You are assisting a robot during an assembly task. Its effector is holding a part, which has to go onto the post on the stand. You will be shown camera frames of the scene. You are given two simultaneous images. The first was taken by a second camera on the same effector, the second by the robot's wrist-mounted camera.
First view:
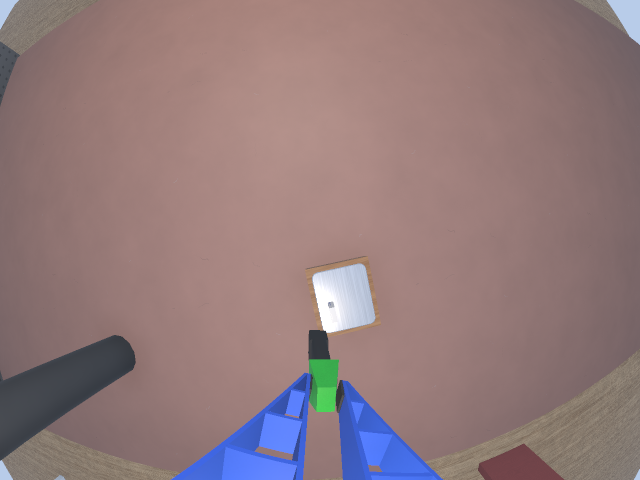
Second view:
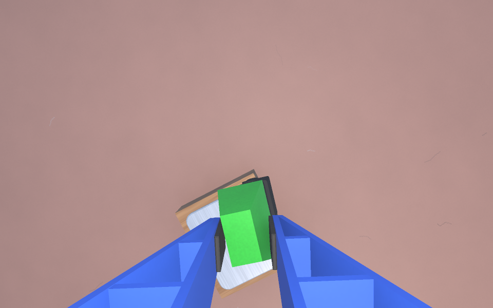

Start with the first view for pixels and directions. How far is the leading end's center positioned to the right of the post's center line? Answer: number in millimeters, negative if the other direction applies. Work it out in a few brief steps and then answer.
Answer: Leading end at (317, 342), post at (333, 315)
Gap along the axis ≈ 6.3 mm
Pushed straight on, it lands at (317, 339)
Its miss has a component of 18.5 px left
Scale that way ≈ 1.21 px/mm
Offset = 18.5 / 1.21 = 15.3 mm
So: -15.3
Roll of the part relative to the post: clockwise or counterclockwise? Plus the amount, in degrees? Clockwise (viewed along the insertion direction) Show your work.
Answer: Across its leading end, its midline runs from (308, 342) to (325, 342)
Matched to the post, that would run from (308, 344) to (325, 340)
So it's rolled about 14° clockwise
So: 14 deg clockwise
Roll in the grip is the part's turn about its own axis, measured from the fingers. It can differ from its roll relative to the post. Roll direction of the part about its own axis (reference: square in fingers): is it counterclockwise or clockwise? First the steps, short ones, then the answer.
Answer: Across its leading end, its midline runs from (308, 342) to (325, 342)
Square in the fingers, that would run from (308, 340) to (325, 343)
So it's rolled about 11° counterclockwise
So: Counterclockwise
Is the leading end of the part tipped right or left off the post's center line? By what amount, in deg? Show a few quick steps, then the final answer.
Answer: Leading end at (317, 342)
50 mm back along its center line: (321, 371)
If it were straight, that would be at (316, 366)
The difference has a component of 4.2 px right
At about 1.55 px/mm, that's 4.2 / 1.55 = 2.7 mm
Its rear end leans asin(2.7 / 50) = 3° that way, so its leading end points left
So: 3 deg left
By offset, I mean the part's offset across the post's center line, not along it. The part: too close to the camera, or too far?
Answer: Too far
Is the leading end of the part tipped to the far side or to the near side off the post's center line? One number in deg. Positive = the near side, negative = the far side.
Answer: 5
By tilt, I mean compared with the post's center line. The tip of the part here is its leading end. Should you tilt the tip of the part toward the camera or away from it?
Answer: away
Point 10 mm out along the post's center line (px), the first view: (333, 318)
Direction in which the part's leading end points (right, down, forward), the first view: [-0.07, -0.04, 1.00]
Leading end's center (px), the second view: (261, 197)
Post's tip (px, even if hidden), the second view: (248, 235)
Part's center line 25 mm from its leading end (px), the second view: (257, 205)
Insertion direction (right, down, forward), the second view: [0.04, -0.10, 0.99]
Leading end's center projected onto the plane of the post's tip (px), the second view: (261, 194)
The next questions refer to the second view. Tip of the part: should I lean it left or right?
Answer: Left.
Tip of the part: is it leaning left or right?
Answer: Right.
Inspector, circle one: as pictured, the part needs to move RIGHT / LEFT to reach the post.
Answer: Left
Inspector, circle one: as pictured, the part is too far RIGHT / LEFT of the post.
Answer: Right
